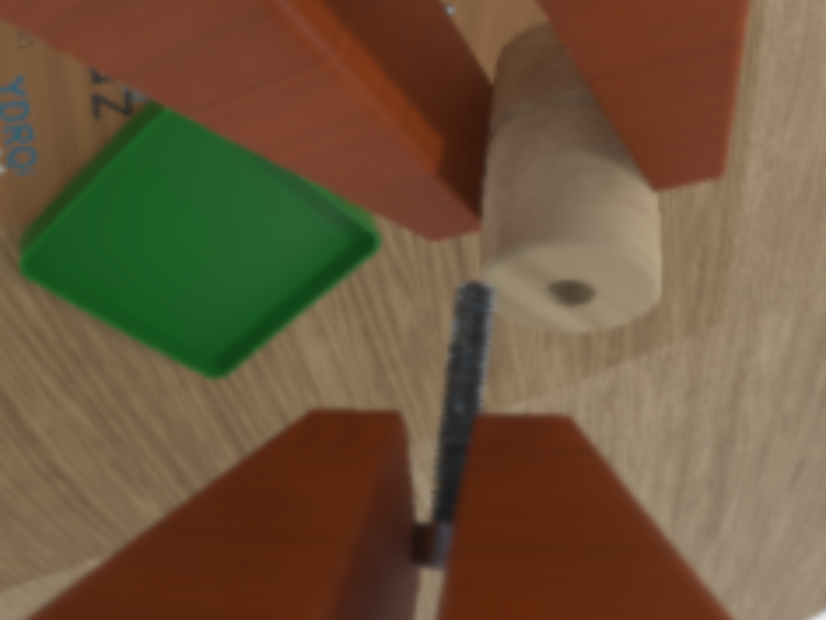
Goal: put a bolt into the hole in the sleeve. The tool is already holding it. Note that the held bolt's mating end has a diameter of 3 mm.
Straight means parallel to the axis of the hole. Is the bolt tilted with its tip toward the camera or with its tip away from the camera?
It's tilted 8° with its tip toward the camera.

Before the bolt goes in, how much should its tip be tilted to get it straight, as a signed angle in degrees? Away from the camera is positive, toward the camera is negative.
+8°

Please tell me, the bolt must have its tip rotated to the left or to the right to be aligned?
To the left.

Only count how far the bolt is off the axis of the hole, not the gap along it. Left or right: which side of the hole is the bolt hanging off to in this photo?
left

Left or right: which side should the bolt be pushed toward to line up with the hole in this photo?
right

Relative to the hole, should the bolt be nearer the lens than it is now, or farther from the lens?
Farther
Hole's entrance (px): (569, 293)
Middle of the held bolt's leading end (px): (476, 287)
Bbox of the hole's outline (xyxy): [543, 280, 595, 305]
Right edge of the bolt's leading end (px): (497, 289)
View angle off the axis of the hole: 61°
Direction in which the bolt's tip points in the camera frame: [0.08, -0.92, 0.38]
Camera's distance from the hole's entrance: 6.8 cm
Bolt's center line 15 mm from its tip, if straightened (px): (463, 491)
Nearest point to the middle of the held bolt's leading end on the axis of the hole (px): (569, 319)
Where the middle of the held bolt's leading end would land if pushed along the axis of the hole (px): (478, 261)
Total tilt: 8°
